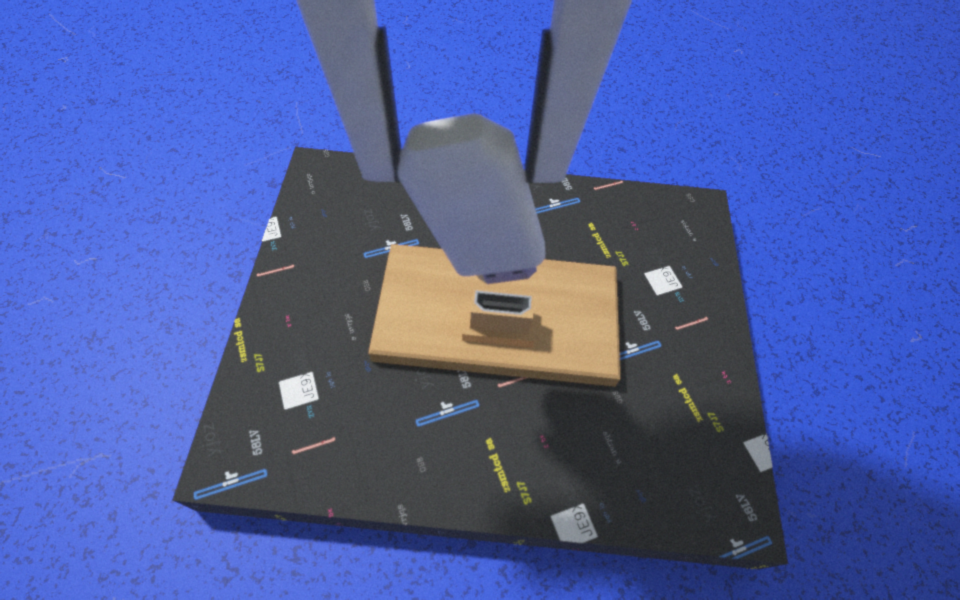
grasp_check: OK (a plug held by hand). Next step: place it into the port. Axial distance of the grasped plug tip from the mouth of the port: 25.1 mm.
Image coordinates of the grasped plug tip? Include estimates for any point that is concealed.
(507, 273)
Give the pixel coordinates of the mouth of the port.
(502, 303)
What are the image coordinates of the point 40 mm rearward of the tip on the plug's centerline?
(461, 169)
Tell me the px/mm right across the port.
3.6
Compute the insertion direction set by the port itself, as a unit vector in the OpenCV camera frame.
[-0.05, 0.50, 0.87]
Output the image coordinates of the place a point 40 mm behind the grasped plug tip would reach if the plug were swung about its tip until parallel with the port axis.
(528, 150)
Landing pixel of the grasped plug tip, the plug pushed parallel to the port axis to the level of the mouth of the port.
(499, 323)
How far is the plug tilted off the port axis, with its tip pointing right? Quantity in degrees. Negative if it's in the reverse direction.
16
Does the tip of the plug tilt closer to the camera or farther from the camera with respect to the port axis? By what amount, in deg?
farther, 8 degrees
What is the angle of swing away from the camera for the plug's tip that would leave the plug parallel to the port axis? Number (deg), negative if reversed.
-8
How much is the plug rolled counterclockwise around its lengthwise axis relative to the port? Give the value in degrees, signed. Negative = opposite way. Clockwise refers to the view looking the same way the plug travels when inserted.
6
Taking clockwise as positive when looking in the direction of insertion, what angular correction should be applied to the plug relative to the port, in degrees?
6°
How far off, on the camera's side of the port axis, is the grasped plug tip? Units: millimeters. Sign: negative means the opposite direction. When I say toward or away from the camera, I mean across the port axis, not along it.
6
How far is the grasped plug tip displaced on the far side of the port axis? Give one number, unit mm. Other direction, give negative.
-6
